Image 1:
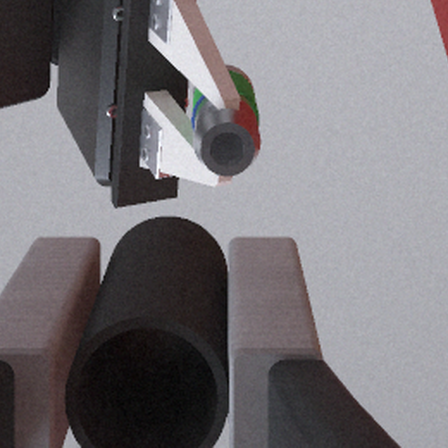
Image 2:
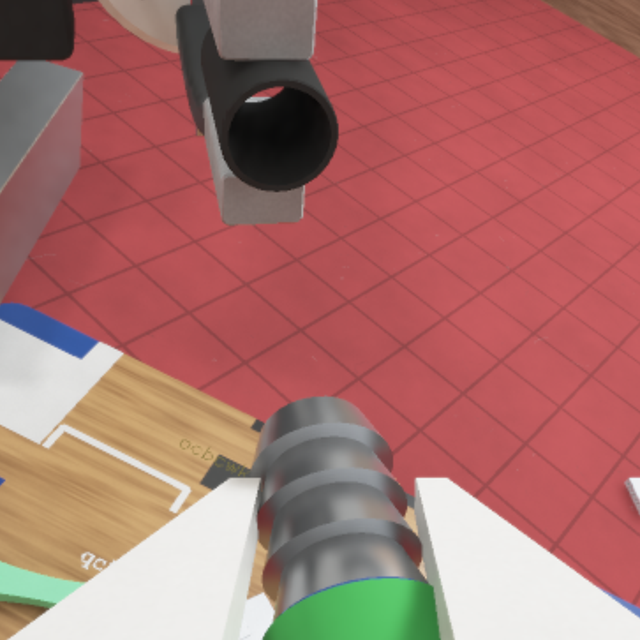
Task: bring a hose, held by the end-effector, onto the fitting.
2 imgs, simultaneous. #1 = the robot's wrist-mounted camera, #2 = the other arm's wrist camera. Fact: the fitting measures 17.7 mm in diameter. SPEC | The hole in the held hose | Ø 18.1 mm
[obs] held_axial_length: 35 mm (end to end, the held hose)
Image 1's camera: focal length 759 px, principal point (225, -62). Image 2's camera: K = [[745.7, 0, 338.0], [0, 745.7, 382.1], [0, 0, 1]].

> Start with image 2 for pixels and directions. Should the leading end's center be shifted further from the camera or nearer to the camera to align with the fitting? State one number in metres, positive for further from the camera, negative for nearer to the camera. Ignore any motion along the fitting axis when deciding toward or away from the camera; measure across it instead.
0.010

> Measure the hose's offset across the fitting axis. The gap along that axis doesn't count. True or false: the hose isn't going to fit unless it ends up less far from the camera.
False

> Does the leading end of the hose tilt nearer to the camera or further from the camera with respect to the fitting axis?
further

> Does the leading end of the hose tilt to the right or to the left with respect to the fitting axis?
right

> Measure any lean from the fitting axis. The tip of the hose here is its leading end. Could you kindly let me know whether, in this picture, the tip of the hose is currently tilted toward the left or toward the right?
The tip is tilted toward the right.
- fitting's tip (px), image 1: (227, 149)
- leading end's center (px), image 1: (168, 275)
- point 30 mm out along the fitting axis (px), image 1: (230, 193)
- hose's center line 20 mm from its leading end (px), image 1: (157, 335)
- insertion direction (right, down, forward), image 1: [-0.02, -0.03, 1.00]
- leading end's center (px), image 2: (280, 138)
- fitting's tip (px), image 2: (313, 435)
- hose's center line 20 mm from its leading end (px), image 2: (263, 90)
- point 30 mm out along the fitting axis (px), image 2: (281, 294)
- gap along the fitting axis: 0.059 m
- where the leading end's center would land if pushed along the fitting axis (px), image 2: (348, 364)
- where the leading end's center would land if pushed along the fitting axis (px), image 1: (181, 163)
